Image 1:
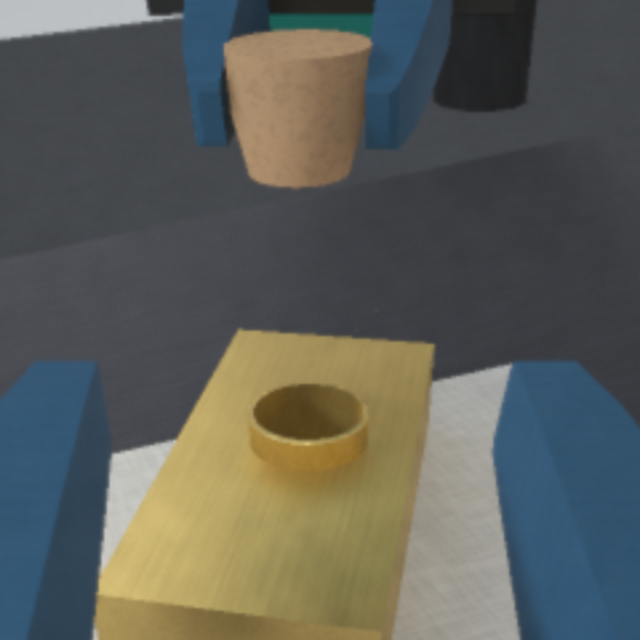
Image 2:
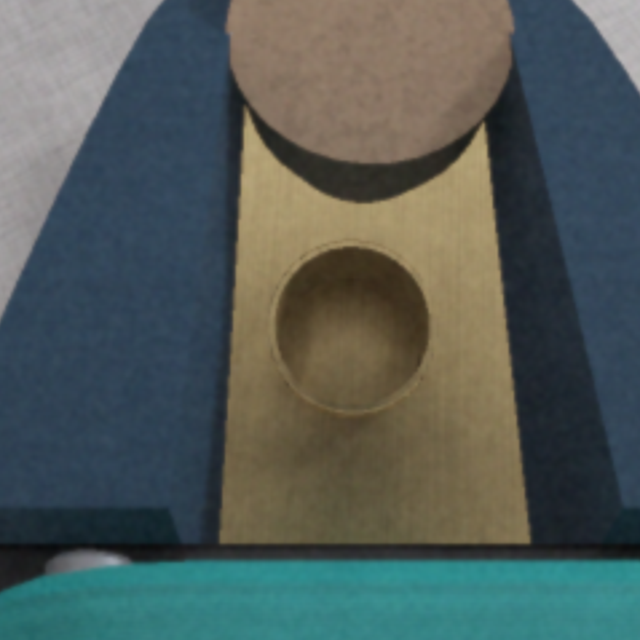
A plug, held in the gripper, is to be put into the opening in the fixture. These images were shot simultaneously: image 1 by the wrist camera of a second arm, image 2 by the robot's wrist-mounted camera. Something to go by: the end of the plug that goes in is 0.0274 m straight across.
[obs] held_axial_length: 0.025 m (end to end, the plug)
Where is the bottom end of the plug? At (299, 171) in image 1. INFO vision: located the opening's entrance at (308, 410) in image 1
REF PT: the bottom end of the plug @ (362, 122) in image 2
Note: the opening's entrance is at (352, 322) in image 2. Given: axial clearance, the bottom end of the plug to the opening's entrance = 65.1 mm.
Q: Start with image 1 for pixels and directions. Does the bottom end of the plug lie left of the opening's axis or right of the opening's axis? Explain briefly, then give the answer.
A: Lower end at (299, 171), opening at (308, 410)
Gap along the axis ≈ 65.1 mm
Pushed straight in, it lands at (302, 436)
Its miss has a component of 6.2 px left
Scale that way ≈ 4.01 px/mm
Offset = 6.2 / 4.01 = 1.5 mm
So: left
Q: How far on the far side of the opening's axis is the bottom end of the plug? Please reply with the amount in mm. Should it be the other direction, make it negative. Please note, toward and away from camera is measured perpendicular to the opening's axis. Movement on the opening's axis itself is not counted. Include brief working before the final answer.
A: Lower end at (299, 171), opening at (308, 410)
Gap along the axis ≈ 65.1 mm
Pushed straight in, it lands at (302, 436)
Its miss has a component of 25.2 px toward the camera
Scale that way ≈ 2.08 px/mm
Offset = 25.2 / 2.08 = 12.1 mm
So: -12.1
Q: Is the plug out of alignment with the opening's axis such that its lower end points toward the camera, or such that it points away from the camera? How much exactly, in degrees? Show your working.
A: If it were straight, the plug would be seen about 73° from end-on
It's seen about 73° from end-on
Its top leans 73 - 73 = 0°
So: 0°
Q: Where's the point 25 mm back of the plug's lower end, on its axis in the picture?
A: (297, 44)
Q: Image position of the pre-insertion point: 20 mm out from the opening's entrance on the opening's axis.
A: (307, 340)
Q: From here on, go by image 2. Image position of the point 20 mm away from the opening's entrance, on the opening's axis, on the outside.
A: (355, 299)
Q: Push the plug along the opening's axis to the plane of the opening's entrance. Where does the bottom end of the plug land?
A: (351, 256)
